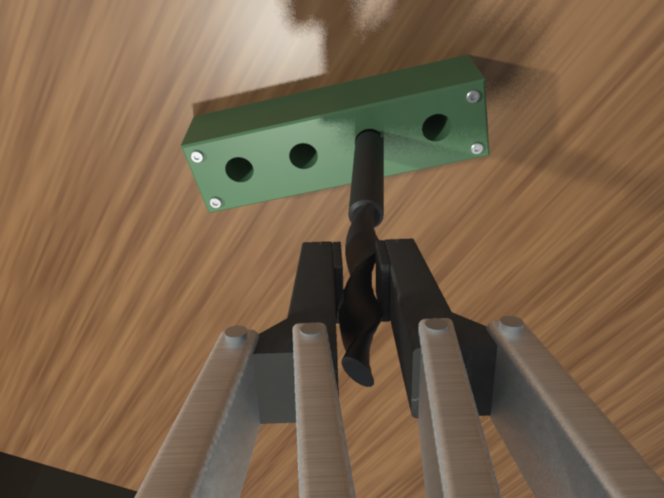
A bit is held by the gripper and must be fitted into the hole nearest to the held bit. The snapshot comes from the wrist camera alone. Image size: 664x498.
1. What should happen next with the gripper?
Tilt the bit's back end 6 deg right, pivoting on its leading end. Then slide it straight in.

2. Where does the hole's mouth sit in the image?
[369, 142]

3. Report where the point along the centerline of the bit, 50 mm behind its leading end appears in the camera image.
[366, 208]

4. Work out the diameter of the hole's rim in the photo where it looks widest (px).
29 px

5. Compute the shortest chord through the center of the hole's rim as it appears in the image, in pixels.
27 px

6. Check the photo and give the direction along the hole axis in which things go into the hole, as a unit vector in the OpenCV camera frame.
[-0.02, -0.59, 0.81]

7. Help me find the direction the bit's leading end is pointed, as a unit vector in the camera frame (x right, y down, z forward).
[0.08, -0.59, 0.80]

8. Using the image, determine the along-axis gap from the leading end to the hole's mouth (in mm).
1.6 mm

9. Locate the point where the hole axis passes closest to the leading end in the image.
[369, 143]

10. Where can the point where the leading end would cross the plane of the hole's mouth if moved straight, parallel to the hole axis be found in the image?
[369, 142]
